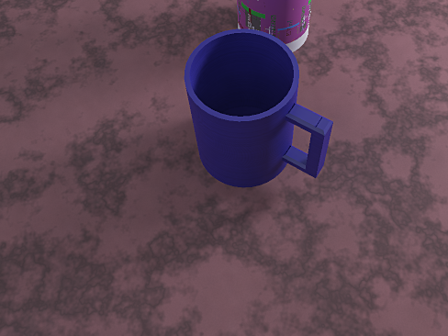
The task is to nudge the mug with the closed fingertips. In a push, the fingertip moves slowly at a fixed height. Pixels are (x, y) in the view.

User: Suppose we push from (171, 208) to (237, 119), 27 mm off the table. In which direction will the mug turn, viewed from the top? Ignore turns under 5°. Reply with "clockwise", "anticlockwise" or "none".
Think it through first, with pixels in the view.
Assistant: In the view, it goes mostly up.
The center of mass is at (251, 120). Projected to the push's height, it's at (251, 130).
The push's line passes left of the center of mass.
Pushing up, left of the center of mass, turns it clockwise.
Answer: clockwise
